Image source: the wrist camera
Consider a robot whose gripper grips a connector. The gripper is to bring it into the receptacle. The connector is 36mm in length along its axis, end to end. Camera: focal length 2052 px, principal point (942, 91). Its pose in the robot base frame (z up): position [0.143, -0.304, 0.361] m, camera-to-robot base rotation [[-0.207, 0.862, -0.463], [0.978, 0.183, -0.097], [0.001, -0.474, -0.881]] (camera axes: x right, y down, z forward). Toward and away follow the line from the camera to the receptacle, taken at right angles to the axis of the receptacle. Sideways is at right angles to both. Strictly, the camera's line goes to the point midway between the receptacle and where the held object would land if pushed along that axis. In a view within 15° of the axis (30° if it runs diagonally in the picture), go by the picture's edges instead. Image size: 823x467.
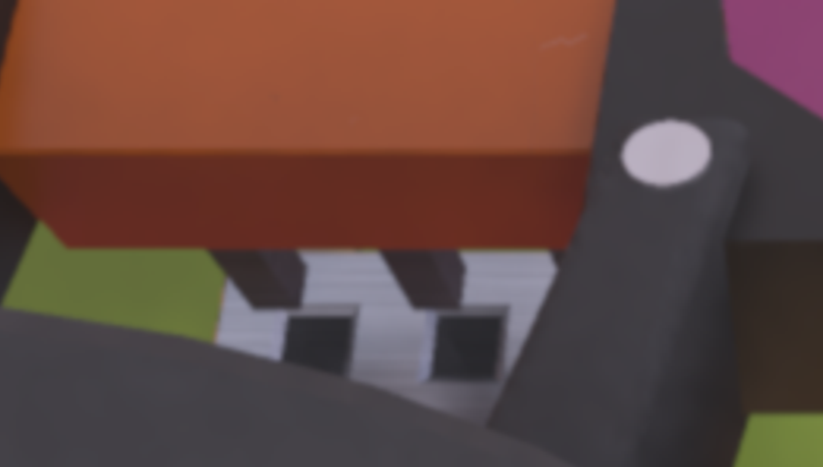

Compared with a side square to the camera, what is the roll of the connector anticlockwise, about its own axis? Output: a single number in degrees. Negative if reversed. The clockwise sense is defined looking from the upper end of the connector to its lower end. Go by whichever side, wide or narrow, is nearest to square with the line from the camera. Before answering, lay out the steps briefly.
Across its lower end, its midline runs from (257, 288) to (623, 288)
Square to the camera, that would run from (270, 381) to (602, 199)
So it's rolled about 32° clockwise
Final answer: -32

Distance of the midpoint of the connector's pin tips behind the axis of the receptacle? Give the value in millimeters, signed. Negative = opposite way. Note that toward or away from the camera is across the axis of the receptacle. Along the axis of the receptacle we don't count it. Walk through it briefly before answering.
Lower end at (440, 288), receptacle at (464, 343)
Gap along the axis ≈ 9.4 mm
Pushed straight in, it lands at (465, 334)
Its miss has a component of 6.4 px away from the viewer
Scale that way ≈ 11.44 px/mm
Offset = 6.4 / 11.44 = 0.6 mm
Final answer: 0.6

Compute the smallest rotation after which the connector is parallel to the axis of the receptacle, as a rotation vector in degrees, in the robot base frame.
[0, 0, 0]

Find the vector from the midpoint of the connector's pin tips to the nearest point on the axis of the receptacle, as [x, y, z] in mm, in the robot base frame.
[0.7, 0.1, 0.0]

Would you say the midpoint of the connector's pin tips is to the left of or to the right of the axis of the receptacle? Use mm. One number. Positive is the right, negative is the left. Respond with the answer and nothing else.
0.4

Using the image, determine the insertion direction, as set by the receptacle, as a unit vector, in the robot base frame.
[0.00, 0.00, -1.00]
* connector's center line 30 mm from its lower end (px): (336, 103)
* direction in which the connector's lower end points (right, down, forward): [0.00, 0.47, 0.88]
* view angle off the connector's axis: 26°
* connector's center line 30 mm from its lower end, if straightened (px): (337, 102)
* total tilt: 0°
